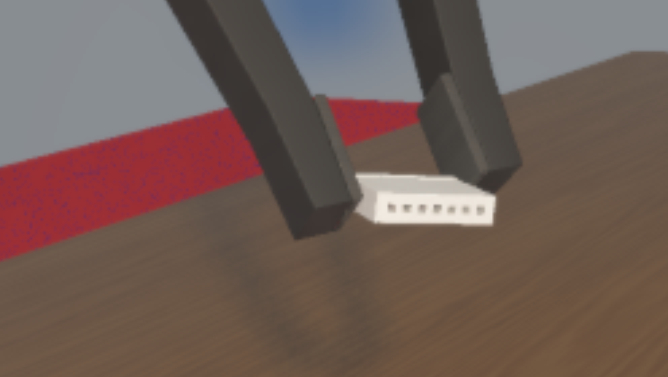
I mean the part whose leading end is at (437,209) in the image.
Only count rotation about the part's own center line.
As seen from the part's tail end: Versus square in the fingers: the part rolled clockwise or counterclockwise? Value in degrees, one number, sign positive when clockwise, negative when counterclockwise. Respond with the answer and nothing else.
-12

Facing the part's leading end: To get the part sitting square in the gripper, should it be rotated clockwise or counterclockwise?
Counterclockwise

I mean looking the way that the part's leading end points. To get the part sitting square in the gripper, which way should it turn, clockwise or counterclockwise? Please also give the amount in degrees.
Clockwise, 12°
